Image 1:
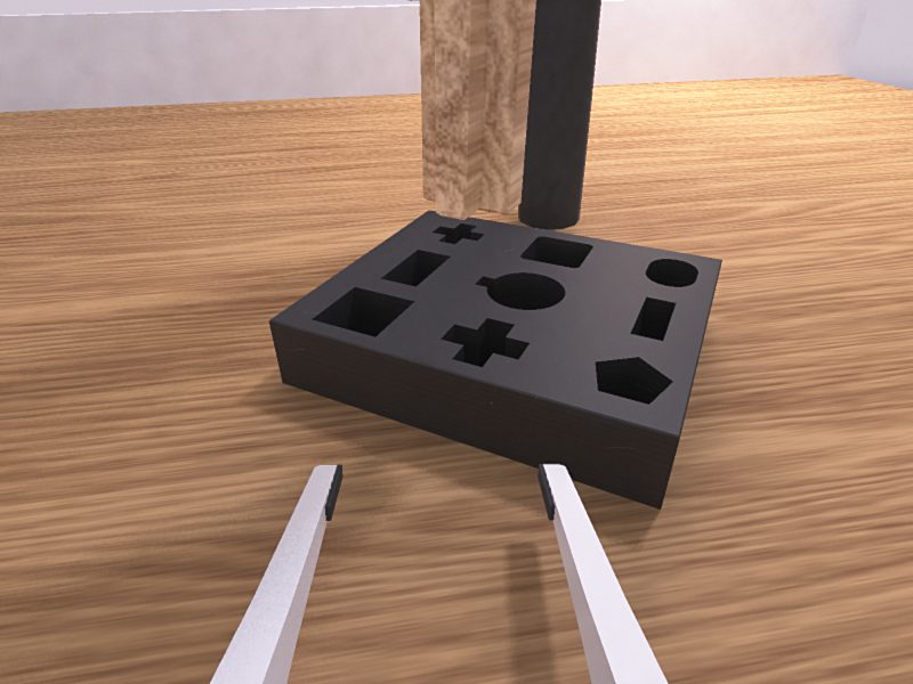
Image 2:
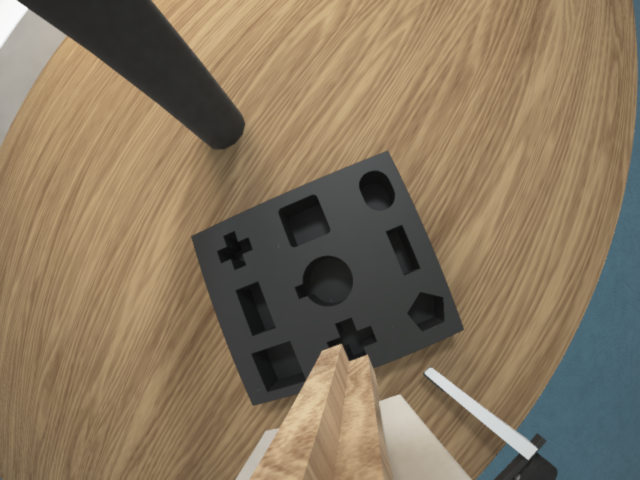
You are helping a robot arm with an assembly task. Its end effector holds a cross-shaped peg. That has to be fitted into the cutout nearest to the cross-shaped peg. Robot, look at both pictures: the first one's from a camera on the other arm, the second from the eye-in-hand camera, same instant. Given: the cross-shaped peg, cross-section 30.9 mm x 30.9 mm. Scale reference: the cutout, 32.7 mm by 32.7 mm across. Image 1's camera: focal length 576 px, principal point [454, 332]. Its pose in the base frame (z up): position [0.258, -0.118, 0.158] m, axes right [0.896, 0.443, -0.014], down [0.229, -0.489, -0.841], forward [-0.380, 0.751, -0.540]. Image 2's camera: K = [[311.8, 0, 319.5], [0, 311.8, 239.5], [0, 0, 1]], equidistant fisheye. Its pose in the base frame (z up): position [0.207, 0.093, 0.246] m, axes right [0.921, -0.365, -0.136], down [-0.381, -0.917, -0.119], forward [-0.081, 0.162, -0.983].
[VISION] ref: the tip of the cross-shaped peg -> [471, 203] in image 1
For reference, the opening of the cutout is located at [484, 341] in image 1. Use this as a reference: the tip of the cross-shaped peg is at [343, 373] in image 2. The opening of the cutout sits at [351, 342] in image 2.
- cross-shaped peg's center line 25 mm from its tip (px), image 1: [473, 126]
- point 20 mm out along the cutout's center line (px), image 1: [485, 296]
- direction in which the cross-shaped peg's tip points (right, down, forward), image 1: [-0.01, 0.84, 0.54]
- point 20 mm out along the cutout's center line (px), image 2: [350, 348]
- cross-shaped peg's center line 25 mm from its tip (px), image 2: [340, 389]
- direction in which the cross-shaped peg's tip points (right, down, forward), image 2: [0.12, 0.14, 0.98]
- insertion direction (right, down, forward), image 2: [0.14, 0.12, 0.98]
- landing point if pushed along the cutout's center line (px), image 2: [348, 349]
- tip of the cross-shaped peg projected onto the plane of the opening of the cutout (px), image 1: [471, 343]
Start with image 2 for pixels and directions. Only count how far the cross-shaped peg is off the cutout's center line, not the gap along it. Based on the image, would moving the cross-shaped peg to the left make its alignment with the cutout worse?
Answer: Yes
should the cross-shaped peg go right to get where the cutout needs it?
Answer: yes
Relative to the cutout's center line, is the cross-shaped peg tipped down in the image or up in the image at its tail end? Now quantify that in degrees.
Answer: 1° up
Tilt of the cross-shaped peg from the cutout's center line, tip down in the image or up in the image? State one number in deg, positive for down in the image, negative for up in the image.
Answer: 1
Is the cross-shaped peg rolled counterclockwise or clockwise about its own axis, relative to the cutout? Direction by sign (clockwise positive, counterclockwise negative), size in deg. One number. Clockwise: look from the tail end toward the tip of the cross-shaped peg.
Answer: 0
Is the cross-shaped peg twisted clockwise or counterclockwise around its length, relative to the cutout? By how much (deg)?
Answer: 0°
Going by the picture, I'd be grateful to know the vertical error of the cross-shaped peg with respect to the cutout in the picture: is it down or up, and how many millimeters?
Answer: Down, 5.1 mm
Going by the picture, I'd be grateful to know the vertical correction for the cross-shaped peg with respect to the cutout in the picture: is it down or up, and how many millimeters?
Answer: Up, 5.1 mm
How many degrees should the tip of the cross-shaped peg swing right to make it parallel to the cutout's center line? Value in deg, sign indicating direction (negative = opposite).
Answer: 1
